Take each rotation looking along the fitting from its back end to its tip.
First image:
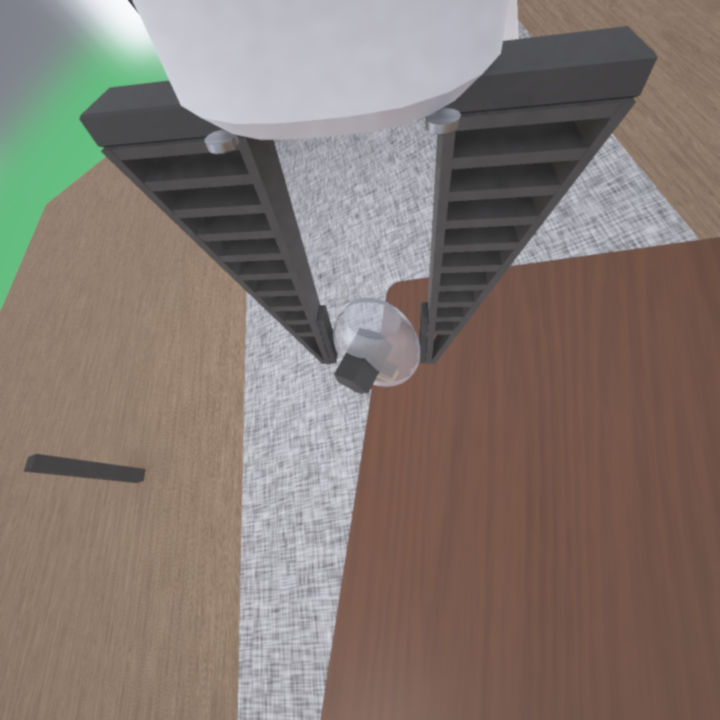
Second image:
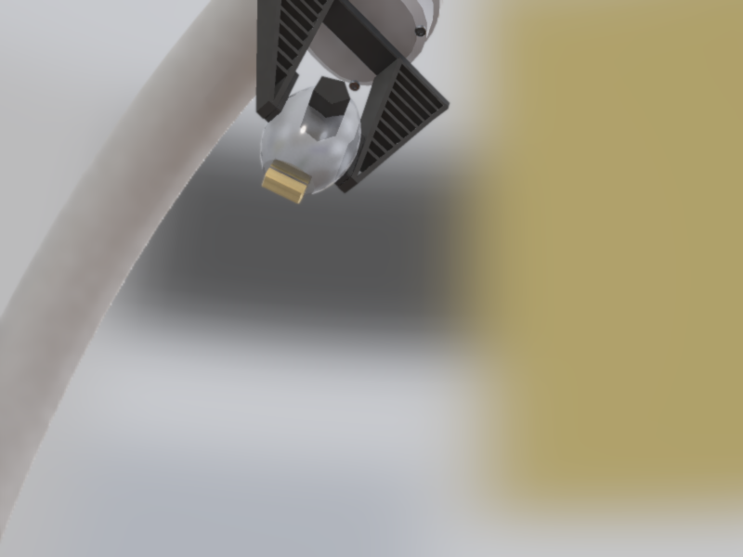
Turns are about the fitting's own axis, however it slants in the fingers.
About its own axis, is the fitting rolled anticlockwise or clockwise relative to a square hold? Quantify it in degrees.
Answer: Clockwise, 24.7 deg
